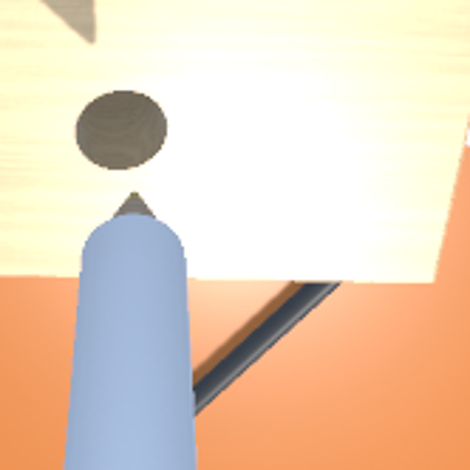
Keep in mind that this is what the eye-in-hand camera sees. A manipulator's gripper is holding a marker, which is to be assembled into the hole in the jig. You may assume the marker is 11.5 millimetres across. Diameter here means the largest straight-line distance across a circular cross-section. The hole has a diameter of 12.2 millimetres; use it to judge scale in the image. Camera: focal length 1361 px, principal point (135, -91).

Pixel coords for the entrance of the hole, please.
(121, 130)
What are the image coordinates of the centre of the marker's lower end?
(134, 196)
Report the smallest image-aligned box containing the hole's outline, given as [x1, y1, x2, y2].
[74, 90, 167, 170]
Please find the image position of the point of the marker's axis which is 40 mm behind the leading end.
(131, 416)
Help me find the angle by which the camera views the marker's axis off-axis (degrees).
29°
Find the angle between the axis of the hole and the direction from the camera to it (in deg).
33°
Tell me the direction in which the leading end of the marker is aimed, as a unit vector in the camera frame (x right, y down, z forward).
[0.01, -0.30, 0.95]
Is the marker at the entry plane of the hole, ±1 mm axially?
no
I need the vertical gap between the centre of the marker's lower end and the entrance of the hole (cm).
1.67 cm
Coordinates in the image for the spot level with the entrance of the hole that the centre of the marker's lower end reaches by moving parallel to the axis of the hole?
(121, 121)
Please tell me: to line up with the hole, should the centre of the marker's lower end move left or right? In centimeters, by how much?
left, 0.03 cm
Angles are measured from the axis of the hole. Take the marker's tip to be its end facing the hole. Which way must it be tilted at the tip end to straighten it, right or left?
left
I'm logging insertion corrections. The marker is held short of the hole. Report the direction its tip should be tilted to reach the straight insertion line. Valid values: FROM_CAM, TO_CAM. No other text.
TO_CAM
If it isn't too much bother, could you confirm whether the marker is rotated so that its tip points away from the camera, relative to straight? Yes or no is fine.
Yes
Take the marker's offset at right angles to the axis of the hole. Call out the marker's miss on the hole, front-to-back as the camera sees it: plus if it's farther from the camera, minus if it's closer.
-1.4 mm
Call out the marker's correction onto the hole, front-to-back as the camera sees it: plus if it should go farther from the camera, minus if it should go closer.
+1.4 mm
